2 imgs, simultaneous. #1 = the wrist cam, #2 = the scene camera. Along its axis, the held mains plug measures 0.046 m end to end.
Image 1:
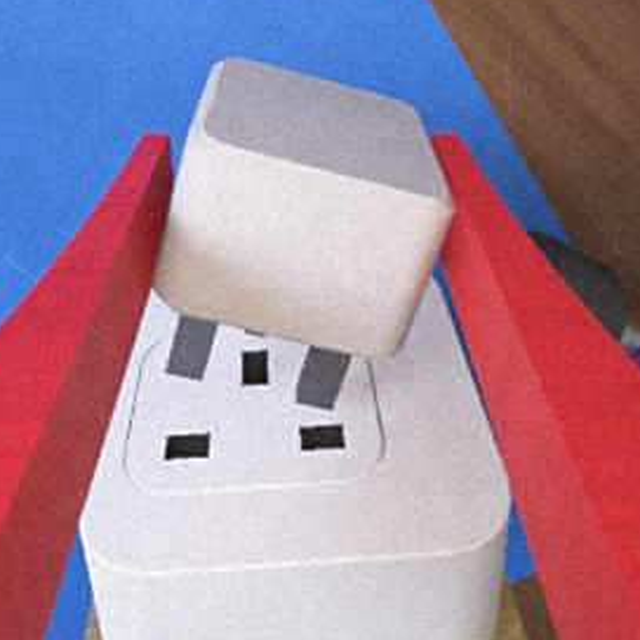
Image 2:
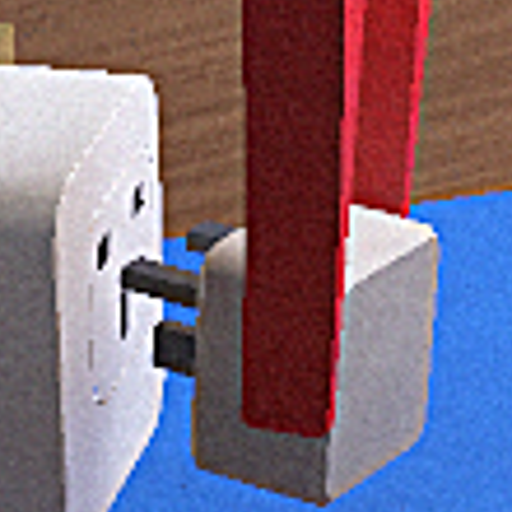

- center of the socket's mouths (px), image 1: (254, 398)
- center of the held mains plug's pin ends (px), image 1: (252, 349)
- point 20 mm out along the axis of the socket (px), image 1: (248, 305)
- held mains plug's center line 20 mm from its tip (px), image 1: (282, 254)
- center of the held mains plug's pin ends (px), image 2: (159, 302)
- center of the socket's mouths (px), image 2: (122, 274)
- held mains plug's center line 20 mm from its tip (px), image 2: (256, 330)
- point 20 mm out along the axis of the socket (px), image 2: (233, 283)
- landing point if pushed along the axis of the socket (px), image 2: (123, 299)
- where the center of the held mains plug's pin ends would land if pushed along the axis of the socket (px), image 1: (254, 377)

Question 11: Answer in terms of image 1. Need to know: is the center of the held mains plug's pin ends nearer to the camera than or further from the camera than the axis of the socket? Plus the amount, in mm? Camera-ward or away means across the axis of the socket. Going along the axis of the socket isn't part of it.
5 mm further

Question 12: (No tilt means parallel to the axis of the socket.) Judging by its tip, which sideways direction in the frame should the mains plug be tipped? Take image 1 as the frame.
Right

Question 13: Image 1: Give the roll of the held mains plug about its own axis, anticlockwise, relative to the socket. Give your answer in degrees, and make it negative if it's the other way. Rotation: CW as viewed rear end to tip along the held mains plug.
-4

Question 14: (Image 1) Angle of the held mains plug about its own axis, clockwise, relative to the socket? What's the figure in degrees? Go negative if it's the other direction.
4

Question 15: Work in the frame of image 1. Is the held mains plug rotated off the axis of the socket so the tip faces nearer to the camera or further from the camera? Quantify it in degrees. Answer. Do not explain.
2° nearer

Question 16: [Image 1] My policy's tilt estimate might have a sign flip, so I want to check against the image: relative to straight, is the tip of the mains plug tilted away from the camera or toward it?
The tip is tilted toward the camera.

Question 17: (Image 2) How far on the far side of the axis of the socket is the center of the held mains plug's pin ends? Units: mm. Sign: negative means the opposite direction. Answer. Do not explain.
2

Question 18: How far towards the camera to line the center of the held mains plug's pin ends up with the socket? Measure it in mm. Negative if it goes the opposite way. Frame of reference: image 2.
2

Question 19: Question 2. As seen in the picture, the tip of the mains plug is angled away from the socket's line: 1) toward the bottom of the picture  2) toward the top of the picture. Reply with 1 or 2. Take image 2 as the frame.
2

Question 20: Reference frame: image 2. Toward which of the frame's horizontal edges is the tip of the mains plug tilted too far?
Toward the top edge
